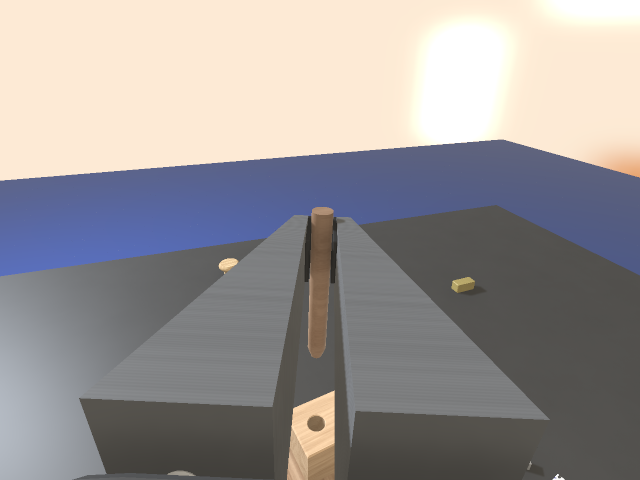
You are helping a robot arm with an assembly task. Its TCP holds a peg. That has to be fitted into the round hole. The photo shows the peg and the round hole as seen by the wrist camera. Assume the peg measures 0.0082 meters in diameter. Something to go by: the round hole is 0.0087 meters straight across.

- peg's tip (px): [316, 354]
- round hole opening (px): [316, 423]
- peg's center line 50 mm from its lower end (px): [320, 260]
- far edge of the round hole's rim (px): [316, 415]
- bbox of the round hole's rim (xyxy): [307, 415, 325, 431]
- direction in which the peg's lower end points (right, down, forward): [-0.04, 0.89, 0.45]
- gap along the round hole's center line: 37.5 mm
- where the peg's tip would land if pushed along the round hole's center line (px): [316, 409]
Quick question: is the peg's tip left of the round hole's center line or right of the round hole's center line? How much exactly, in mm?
0.0 mm
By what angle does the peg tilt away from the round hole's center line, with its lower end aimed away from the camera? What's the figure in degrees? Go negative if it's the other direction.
0
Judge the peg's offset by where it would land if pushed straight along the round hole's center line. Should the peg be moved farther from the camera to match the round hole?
No
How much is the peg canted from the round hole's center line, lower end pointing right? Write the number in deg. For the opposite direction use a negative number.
-2
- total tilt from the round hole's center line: 2 degrees
